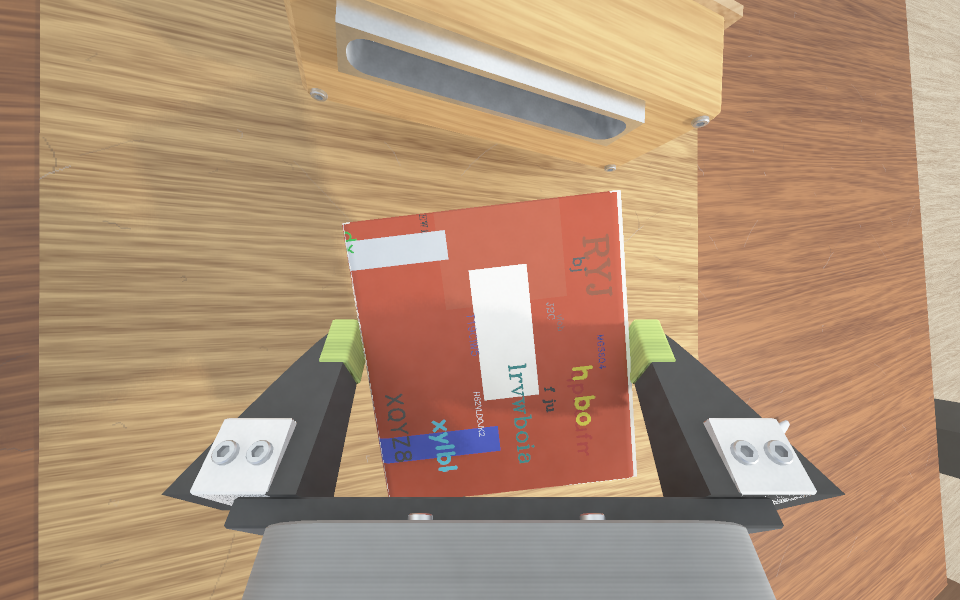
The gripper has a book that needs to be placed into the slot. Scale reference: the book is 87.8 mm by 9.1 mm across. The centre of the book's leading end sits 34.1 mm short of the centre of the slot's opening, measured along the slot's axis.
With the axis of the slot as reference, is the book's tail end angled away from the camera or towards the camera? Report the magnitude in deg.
9° away
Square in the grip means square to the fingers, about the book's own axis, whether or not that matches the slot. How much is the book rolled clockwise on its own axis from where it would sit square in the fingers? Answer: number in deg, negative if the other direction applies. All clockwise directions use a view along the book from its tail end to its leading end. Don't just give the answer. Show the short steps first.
Across its leading end, its midline runs from (346, 224) to (613, 192)
Square in the fingers, that would run from (346, 224) to (613, 192)
So it's rolled about 0°
Answer: 0
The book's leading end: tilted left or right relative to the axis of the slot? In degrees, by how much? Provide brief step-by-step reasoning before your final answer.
Leading end at (479, 208)
50 mm back along its center line: (496, 358)
If it were straight, that would be at (470, 364)
The difference has a component of 25.3 px right
At about 3.04 px/mm, that's 25.3 / 3.04 = 8.3 mm
Its tail end leans asin(8.3 / 50) = 10° that way, so its leading end points left
Answer: 10° left
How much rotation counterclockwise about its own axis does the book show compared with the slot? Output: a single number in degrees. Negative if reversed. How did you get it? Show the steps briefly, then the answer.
Across its leading end, its midline runs from (346, 224) to (613, 192)
Matched to the slot, that would run from (334, 218) to (588, 200)
So it's rolled about 21° counterclockwise
Answer: 21
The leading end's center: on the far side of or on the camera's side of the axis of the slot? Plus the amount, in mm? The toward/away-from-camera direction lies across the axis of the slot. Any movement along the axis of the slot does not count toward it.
2.6 mm to the far side
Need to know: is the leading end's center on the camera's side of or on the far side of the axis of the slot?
Far side
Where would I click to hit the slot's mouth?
(504, 99)
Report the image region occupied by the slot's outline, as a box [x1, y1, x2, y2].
[347, 42, 626, 138]
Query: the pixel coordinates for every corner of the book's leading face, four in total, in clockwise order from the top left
(341, 223), (618, 189), (608, 194), (350, 225)
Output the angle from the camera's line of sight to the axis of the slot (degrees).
58
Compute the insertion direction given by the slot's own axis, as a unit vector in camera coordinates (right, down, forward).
[0.05, -1.00, 0.02]
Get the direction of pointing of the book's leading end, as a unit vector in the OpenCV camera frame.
[-0.12, -0.98, -0.14]
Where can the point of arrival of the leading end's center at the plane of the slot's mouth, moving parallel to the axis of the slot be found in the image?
(484, 103)
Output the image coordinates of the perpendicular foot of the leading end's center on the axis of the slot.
(498, 206)
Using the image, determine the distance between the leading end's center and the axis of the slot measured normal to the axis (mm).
6.6
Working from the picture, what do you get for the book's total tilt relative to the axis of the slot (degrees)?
13
